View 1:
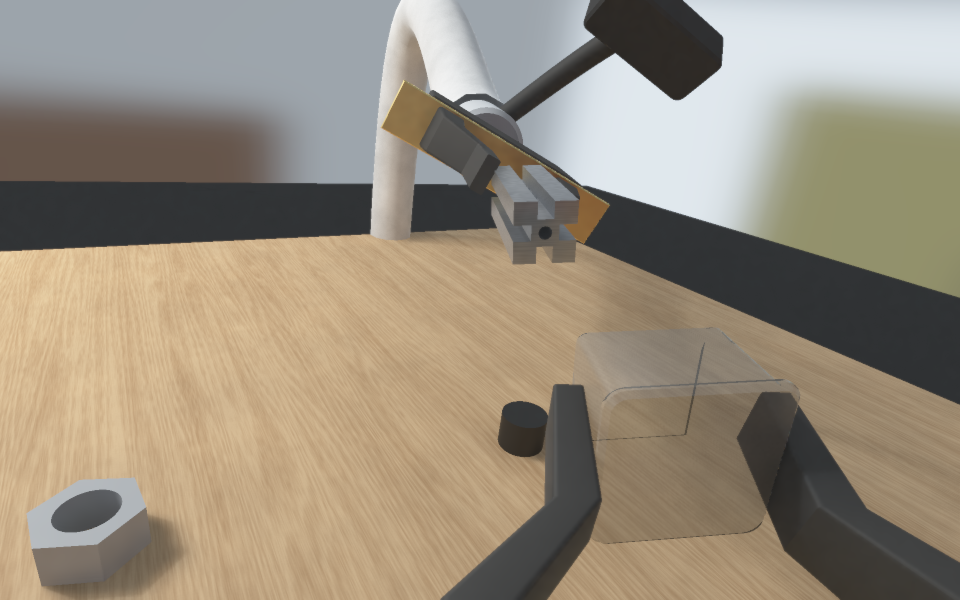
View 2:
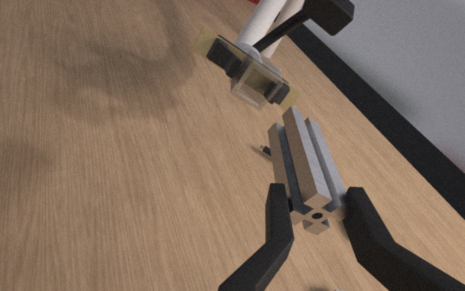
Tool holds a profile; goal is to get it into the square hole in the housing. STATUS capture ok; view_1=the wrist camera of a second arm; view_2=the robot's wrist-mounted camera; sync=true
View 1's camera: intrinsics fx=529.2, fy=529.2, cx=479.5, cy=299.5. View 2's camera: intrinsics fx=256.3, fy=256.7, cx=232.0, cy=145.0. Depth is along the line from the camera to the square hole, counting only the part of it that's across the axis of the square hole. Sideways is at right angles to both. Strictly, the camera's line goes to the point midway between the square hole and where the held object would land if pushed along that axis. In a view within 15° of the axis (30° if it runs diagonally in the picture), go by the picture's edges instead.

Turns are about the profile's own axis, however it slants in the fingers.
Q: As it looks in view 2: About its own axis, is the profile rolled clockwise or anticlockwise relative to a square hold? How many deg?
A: clockwise, 30.9°
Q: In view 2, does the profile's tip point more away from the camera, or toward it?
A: away
